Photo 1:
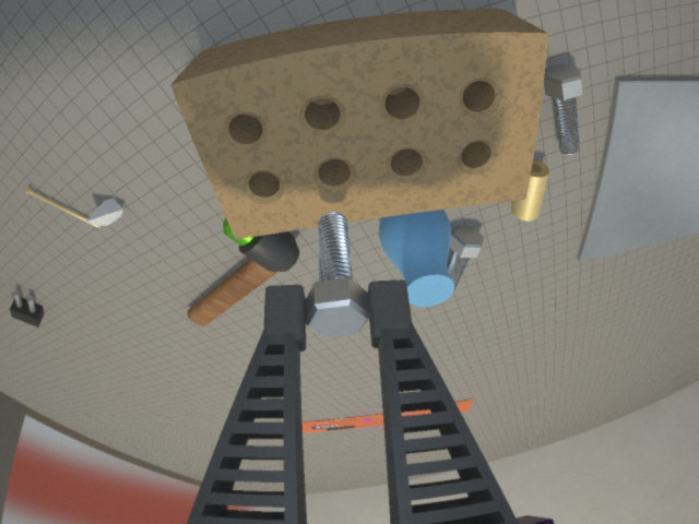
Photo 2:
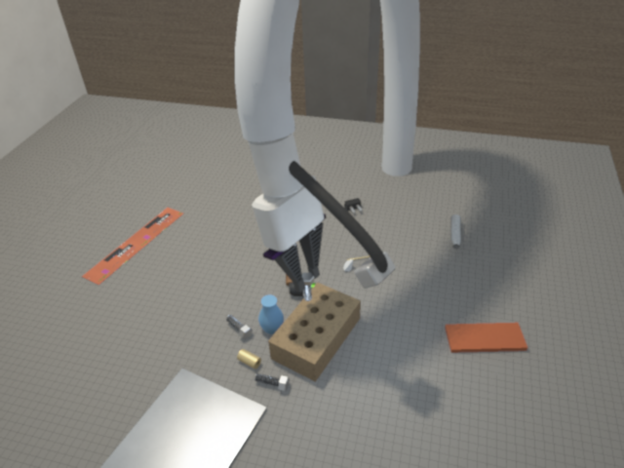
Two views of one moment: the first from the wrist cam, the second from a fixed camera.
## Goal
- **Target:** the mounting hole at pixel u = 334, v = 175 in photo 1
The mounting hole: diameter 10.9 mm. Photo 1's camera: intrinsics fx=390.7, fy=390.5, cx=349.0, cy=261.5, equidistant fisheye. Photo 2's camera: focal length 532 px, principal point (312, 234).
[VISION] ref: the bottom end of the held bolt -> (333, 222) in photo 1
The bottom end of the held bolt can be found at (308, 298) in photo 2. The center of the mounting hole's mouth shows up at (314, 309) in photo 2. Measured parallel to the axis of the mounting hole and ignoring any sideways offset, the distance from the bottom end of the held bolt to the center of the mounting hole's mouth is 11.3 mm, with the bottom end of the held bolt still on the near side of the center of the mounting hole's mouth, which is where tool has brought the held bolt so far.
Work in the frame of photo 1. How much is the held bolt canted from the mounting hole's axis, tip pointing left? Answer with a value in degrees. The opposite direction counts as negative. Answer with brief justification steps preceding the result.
Tip at (333, 222)
30 mm back along its center line: (336, 294)
If it were straight, that would be at (336, 294)
The difference has a component of 0.0 px right
At about 3.63 px/mm, that's 0.0 / 3.63 = 0.0 mm
Its back end leans asin(0.0 / 30) = 0° that way
=> 0
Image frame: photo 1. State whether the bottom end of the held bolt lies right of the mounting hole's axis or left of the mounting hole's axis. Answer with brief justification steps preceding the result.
Tip at (333, 222), mounting hole at (334, 175)
Gap along the axis ≈ 11.3 mm
Pushed straight in, it lands at (332, 201)
Its miss has a component of 3.4 px left
Scale that way ≈ 2.93 px/mm
Offset = 3.4 / 2.93 = 1.2 mm
=> left
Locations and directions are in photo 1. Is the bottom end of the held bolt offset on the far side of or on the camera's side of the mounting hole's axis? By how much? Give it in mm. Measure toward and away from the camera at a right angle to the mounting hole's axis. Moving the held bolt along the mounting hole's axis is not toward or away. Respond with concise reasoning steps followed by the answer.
Photo 1: tip at (333, 222), mounting hole at (334, 175)
Photo 2: tip at (308, 298), mounting hole at (314, 309)
Let g be the gap along the axis, d the offset away from photo 1's camera, and s the offset to the right in photo 1
s ≈ -1.1 mm
In photo 1 it looks 15.4 mm out along the axis: 0.56 g + 0.83 d + 0.01 s = 15.4
In photo 2 it looks -7.5 mm across the axis (right is positive): -0.76 d - 0.65 s = -7.5
Solving: g = 11.5 mm, d = 10.8 mm
=> 10.8 mm to the far side
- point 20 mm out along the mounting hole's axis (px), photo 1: (336, 214)
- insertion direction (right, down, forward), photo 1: [-0.06, -0.73, 0.68]
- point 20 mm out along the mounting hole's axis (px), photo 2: (313, 298)
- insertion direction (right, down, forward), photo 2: [0.03, 0.76, 0.65]
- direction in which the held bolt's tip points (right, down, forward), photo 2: [0.03, 0.76, 0.65]
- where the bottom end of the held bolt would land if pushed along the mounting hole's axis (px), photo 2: (308, 304)
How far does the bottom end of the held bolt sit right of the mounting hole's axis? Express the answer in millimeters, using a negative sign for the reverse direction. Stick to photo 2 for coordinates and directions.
-7.4
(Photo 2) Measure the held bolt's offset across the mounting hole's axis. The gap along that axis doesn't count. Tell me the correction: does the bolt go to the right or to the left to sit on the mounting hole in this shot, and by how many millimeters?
To the right, 7.4 millimeters
